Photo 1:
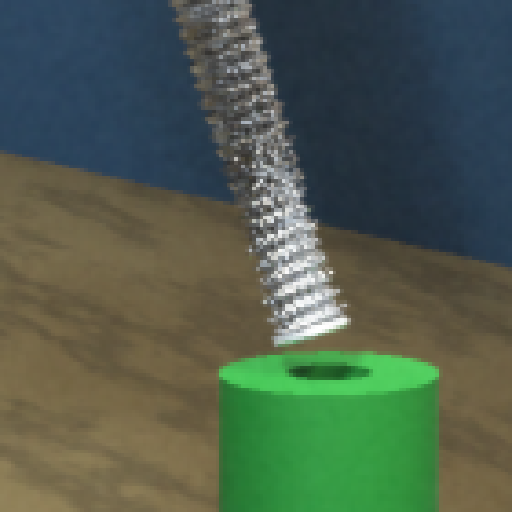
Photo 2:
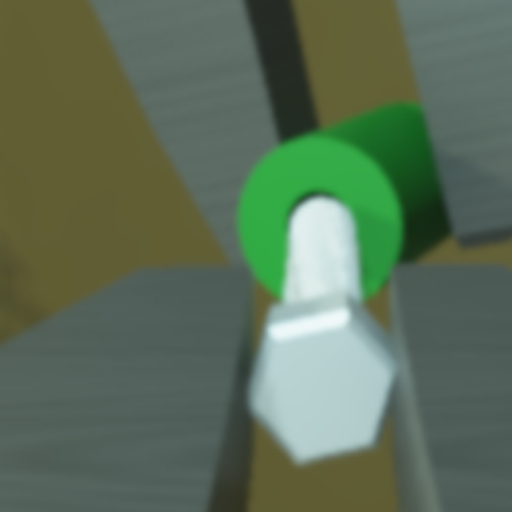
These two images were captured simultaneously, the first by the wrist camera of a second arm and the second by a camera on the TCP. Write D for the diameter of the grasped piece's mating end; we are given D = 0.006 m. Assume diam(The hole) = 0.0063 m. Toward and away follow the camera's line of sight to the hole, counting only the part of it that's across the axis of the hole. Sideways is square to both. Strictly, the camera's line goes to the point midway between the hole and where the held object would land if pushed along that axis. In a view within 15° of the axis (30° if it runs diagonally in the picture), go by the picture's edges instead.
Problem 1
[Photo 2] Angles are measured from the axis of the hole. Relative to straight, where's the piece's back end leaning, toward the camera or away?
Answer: It's leaning toward the camera.
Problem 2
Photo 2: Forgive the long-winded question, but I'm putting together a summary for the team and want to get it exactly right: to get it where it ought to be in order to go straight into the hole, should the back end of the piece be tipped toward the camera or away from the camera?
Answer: Away
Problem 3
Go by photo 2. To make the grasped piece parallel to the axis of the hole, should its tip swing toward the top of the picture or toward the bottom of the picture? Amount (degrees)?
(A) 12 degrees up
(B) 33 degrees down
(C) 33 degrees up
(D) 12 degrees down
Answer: D
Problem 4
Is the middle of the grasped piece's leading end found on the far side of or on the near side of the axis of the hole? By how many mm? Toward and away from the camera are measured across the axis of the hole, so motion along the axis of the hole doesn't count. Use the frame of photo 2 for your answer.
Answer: near side, 1.1 mm
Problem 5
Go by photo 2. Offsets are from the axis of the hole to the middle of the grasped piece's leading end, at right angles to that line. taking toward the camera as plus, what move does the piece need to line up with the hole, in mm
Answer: -1.1 mm
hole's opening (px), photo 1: (329, 372)
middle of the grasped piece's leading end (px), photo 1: (312, 336)
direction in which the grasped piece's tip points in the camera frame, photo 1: [0.30, 0.95, -0.07]
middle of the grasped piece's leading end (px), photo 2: (322, 230)
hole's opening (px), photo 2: (318, 224)
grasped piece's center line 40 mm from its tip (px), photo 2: (323, 367)
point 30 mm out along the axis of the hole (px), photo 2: (196, 292)
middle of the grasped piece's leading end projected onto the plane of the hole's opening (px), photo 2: (331, 225)
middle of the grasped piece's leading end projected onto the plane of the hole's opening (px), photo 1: (312, 371)
